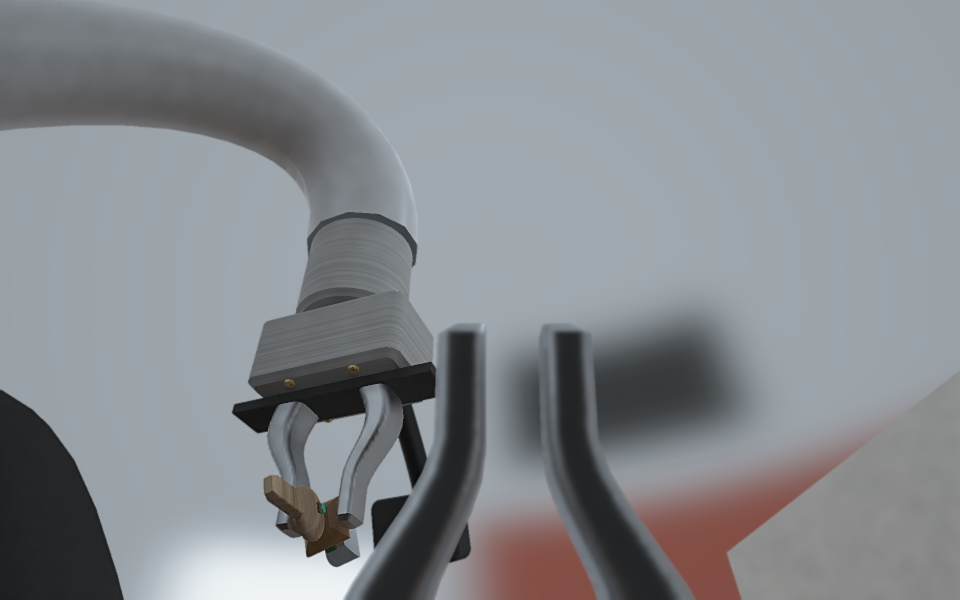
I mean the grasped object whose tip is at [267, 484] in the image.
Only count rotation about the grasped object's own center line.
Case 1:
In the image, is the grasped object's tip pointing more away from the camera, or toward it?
Toward
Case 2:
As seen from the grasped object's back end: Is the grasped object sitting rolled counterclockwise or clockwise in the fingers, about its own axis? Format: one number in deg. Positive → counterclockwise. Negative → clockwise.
-17.2
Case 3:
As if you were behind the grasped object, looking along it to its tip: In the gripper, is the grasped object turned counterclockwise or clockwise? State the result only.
Clockwise
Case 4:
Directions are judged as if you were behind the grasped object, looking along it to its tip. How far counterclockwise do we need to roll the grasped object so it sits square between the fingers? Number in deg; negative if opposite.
+17.2
